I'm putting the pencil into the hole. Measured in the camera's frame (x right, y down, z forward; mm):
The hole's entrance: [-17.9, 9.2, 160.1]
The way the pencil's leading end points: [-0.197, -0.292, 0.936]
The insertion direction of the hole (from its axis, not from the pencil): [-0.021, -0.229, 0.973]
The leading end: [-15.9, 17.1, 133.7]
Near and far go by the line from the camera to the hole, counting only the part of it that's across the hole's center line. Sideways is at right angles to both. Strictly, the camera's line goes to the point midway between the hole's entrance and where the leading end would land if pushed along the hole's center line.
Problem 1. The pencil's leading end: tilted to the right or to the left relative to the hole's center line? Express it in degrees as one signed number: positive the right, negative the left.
-11

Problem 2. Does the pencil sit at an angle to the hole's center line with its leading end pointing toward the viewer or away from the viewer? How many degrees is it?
1 degree toward

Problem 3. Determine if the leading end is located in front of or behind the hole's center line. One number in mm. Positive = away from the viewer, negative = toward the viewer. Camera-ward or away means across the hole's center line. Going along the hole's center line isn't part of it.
1.2

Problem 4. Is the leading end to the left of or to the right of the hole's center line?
Right
